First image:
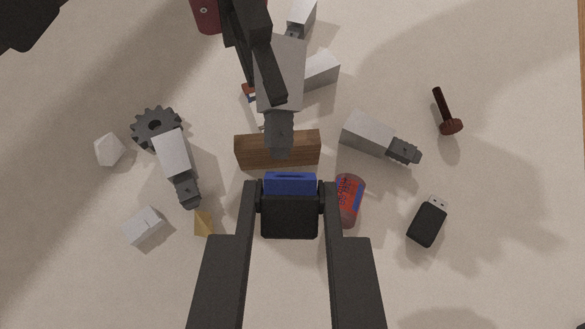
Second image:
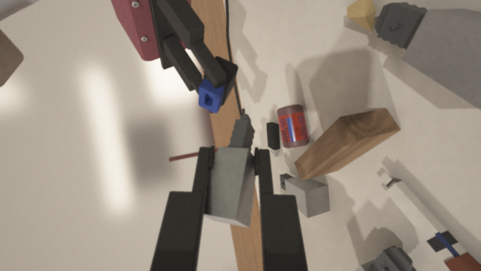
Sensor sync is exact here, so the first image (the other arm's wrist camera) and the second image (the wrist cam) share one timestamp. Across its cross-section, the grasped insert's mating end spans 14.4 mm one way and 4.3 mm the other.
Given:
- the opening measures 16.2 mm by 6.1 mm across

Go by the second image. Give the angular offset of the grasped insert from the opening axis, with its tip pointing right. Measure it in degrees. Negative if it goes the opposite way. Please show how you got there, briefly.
Tip at (247, 117)
50 mm back along its center line: (231, 185)
If it were straight, that would be at (217, 181)
The difference has a component of 13.9 px right
At about 1.61 px/mm, that's 13.9 / 1.61 = 8.6 mm
Its rear end leans asin(8.6 / 50) = 10° that way, so its tip points left
Final answer: -10
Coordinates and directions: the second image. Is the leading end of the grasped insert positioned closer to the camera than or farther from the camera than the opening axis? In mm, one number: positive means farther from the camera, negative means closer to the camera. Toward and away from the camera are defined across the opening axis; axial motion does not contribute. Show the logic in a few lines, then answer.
The second image: tip at (247, 117), opening at (208, 101)
The first image: tip at (278, 158), opening at (290, 175)
Let g be the gap along the axis, d the offset away from the second image's camera, and s the offset to the right in the second image
s ≈ 30.3 mm
In the second image it looks -4.3 mm out along the axis: 0.88 g + 0.48 d - 0.05 s = -4.3
In the first image it looks -7.4 mm across the axis (right is positive): 0.99 d + 0.11 s = -7.4
Solving: g = 2.7 mm, d = -10.8 mm
Final answer: -10.8
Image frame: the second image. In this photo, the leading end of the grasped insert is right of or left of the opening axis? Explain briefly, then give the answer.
Tip at (247, 117), opening at (208, 101)
Gap along the axis ≈ 2.6 mm
Pushed straight in, it lands at (248, 114)
Its miss has a component of 41.9 px right
Scale that way ≈ 1.38 px/mm
Offset = 41.9 / 1.38 = 30.4 mm
Final answer: right
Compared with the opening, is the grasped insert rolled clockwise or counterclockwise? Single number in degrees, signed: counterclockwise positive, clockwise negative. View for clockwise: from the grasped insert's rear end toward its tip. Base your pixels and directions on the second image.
30
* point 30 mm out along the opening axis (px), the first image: (291, 116)
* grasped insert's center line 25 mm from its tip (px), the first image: (278, 118)
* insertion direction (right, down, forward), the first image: [-0.02, 0.98, 0.21]
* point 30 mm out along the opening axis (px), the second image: (189, 134)
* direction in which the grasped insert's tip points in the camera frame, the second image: [0.21, -0.88, 0.43]
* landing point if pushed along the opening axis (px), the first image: (278, 162)
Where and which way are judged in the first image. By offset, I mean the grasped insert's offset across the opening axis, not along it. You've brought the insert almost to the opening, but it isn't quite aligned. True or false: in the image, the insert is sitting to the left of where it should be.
True
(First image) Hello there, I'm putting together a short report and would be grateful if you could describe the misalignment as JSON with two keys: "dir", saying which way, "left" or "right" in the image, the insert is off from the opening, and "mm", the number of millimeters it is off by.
{"dir": "left", "mm": 6.7}
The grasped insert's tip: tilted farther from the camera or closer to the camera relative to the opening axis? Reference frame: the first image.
closer
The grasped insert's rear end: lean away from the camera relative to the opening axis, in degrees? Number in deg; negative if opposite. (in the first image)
10
